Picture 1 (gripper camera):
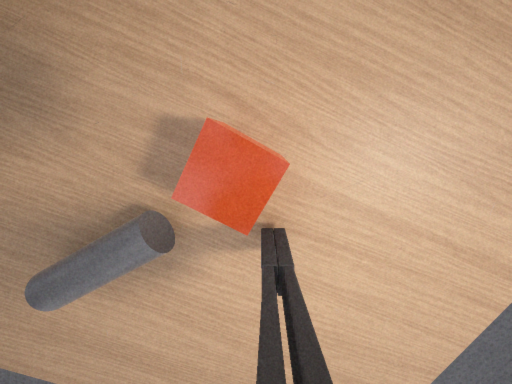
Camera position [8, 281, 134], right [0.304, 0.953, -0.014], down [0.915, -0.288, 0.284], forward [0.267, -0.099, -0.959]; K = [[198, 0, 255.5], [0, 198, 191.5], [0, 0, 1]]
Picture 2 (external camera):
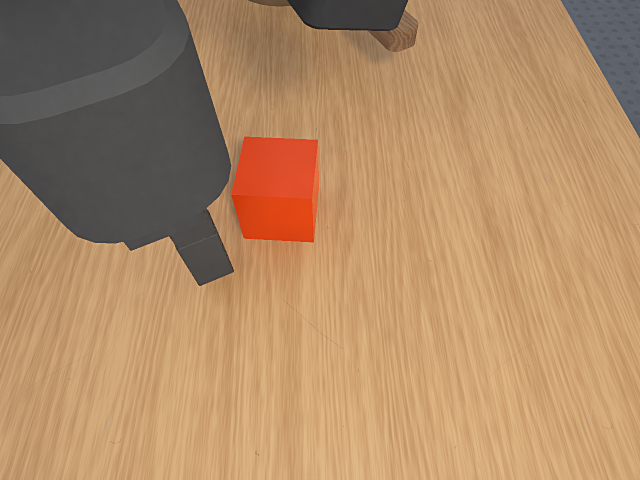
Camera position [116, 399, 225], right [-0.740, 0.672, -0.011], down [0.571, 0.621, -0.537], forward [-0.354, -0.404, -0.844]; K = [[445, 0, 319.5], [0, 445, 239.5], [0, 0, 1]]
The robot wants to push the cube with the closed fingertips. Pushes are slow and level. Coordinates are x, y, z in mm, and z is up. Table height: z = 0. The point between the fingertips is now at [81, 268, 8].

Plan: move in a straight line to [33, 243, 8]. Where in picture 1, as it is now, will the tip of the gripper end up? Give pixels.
[215, 188]

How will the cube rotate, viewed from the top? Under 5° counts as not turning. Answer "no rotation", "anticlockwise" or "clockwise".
clockwise
